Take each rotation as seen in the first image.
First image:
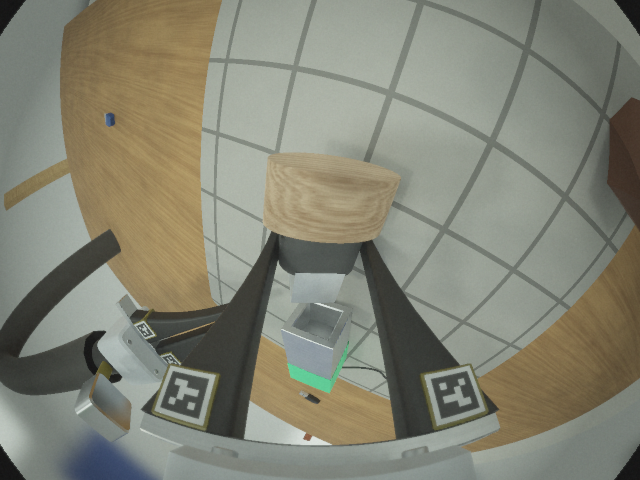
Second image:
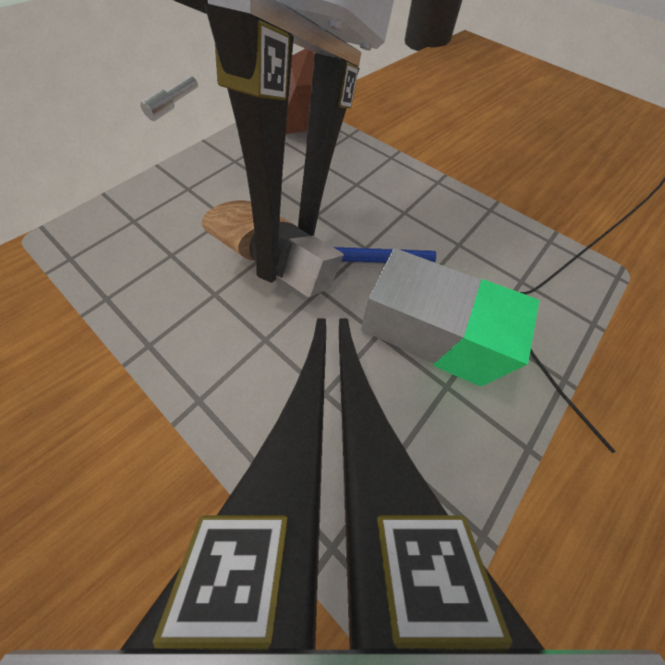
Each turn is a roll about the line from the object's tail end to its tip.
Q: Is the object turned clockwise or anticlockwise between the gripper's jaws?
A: anticlockwise
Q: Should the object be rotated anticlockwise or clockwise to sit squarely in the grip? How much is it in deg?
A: 9° clockwise
